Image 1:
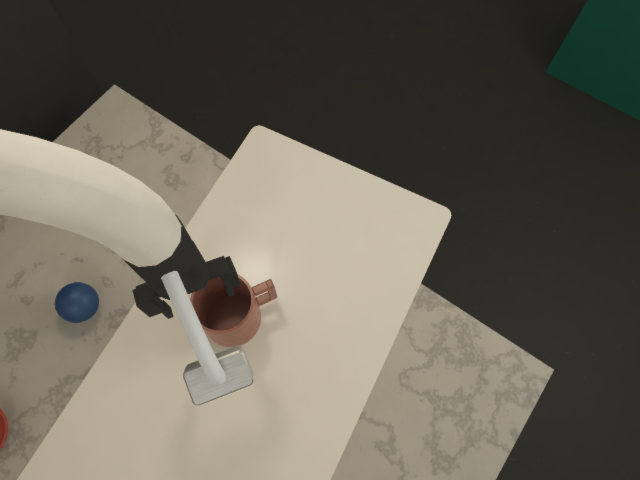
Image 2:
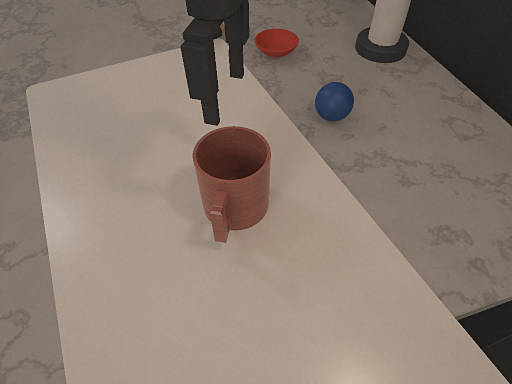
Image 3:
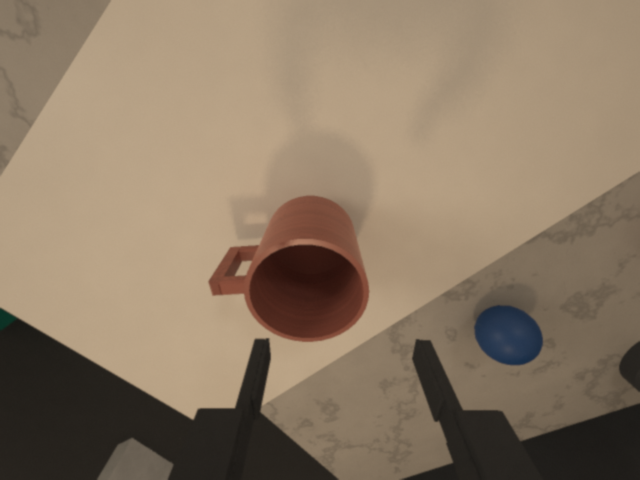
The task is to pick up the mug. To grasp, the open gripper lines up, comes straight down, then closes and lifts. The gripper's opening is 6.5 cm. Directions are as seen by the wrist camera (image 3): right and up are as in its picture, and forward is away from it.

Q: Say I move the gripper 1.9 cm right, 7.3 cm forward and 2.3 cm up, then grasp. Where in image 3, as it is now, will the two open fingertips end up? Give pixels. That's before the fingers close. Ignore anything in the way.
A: [315, 276] and [406, 276]

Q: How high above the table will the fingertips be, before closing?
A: 6.1 cm

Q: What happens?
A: It's held firmly, and lifts cleanly.

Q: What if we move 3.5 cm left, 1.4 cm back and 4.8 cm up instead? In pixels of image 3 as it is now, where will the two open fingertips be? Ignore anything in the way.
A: [177, 241] and [337, 242]

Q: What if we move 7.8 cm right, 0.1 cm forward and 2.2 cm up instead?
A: [440, 298] and [582, 299]
